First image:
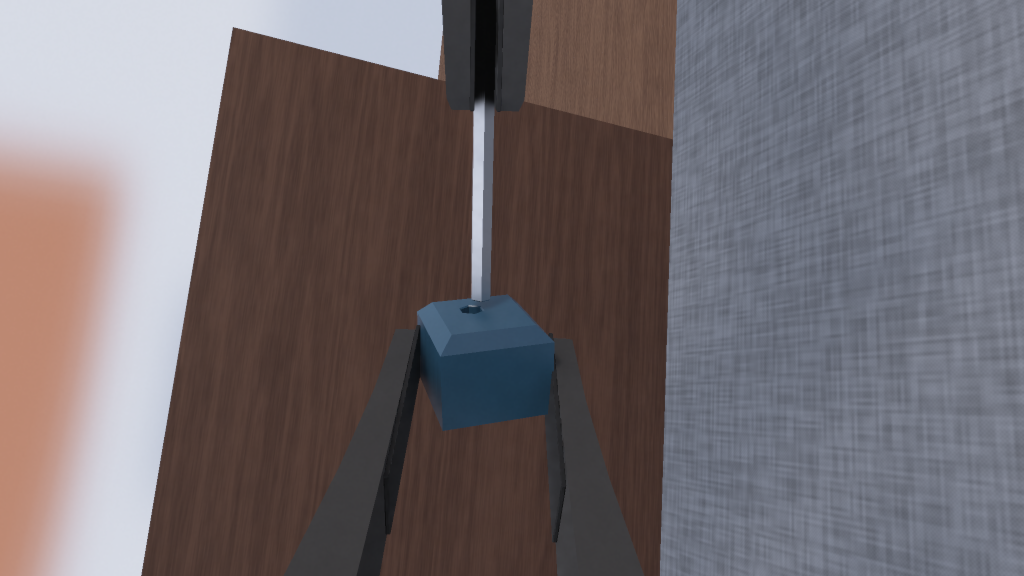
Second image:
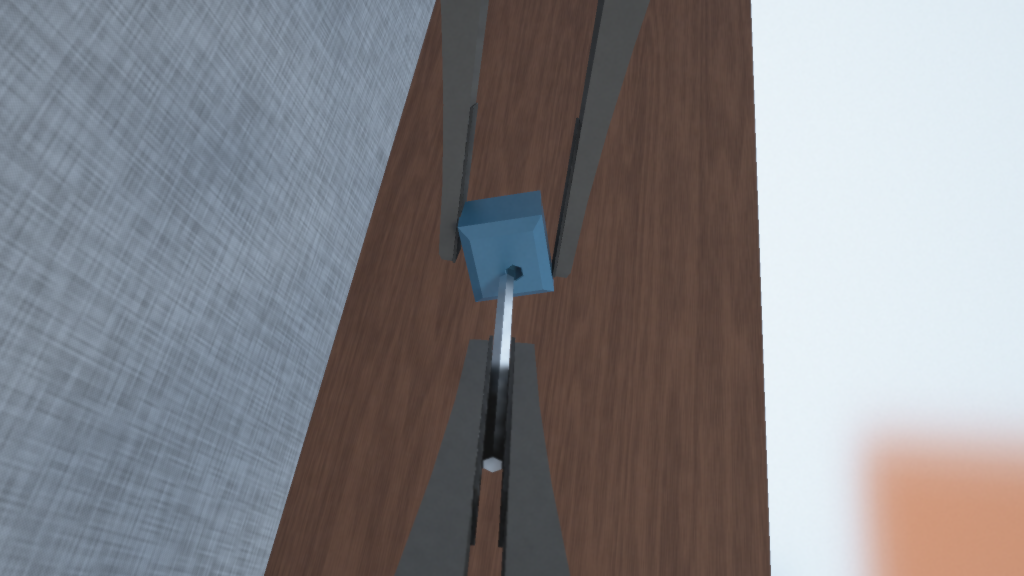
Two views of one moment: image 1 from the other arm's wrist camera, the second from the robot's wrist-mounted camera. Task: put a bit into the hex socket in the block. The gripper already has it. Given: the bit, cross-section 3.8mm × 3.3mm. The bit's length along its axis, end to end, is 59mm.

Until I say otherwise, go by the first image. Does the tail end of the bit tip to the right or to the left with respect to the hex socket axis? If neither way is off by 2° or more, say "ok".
ok

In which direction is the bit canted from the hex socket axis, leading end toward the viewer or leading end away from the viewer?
Away

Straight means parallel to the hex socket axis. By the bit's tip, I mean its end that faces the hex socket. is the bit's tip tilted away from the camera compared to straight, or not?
yes

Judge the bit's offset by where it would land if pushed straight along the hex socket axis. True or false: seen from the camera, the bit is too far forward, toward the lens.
False

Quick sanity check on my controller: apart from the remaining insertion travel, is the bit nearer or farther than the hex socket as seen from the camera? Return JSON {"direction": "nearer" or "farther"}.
{"direction": "farther"}

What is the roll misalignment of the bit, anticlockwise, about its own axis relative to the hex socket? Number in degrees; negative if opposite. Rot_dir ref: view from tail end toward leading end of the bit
-11
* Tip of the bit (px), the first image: (480, 298)
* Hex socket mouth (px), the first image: (471, 309)
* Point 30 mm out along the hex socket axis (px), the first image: (469, 138)
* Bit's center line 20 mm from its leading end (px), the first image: (482, 188)
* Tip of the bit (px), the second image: (506, 280)
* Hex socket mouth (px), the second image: (514, 273)
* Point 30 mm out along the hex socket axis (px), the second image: (513, 351)
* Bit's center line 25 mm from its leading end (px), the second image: (502, 342)
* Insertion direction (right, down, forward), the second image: [0.01, -0.53, 0.85]
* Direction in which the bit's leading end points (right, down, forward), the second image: [0.03, -0.51, 0.86]
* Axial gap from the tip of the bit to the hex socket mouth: 2 mm
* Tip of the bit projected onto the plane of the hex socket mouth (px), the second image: (506, 276)
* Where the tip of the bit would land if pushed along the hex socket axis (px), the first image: (480, 306)

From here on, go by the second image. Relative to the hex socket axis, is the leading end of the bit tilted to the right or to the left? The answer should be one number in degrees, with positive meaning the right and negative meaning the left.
1

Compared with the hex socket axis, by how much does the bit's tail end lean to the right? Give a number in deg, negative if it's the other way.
-1
